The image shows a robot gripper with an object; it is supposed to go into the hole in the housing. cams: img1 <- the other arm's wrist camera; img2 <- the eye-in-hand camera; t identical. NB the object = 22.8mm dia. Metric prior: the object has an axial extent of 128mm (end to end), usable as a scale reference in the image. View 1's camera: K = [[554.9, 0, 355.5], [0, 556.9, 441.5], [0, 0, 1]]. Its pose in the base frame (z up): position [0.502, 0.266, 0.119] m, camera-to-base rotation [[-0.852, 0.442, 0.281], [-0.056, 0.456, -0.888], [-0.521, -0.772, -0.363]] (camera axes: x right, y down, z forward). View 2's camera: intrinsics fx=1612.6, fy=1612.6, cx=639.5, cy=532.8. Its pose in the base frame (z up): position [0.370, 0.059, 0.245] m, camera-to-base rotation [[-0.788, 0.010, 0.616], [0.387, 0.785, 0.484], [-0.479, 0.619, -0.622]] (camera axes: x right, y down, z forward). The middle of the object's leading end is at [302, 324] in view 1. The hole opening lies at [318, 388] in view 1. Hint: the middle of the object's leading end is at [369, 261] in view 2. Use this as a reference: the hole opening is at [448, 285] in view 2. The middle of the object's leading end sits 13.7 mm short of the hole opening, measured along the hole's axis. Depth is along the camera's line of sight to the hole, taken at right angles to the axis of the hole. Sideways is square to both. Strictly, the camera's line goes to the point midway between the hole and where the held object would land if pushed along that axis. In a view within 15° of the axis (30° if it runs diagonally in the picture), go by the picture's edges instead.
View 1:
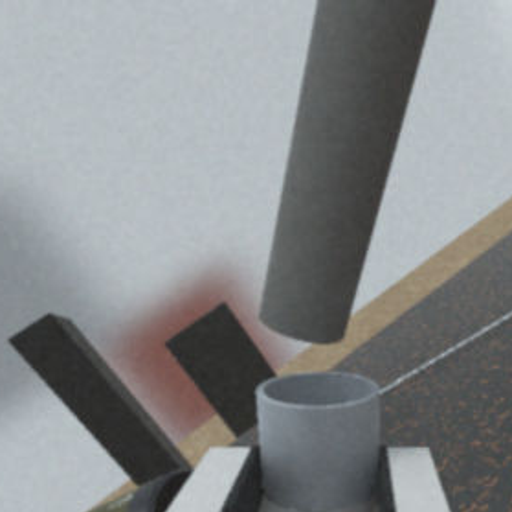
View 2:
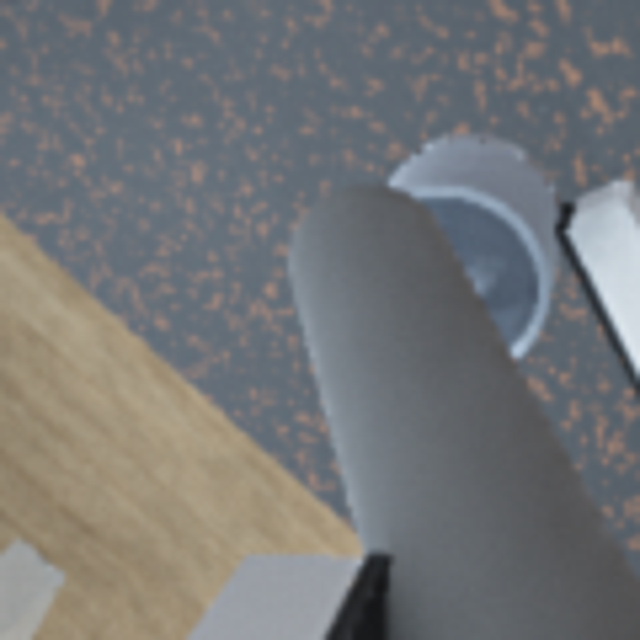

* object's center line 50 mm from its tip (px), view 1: [352, 107]
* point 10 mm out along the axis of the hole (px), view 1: [317, 348]
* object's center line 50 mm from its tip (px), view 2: [424, 397]
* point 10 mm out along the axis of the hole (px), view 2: [439, 307]
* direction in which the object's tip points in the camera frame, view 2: [-0.27, -0.46, 0.85]
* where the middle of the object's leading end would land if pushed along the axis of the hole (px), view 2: [386, 233]
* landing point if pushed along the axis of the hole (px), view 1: [304, 375]

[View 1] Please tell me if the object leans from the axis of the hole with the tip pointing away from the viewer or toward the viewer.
away

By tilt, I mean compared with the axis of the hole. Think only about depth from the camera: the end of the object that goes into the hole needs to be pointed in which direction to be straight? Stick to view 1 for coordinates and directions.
Toward the camera

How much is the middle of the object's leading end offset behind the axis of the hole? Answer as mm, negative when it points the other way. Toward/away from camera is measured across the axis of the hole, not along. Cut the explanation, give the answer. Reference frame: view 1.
11.5

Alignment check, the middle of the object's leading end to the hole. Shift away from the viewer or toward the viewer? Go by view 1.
toward

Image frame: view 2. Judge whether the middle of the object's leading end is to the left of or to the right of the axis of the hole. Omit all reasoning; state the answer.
left
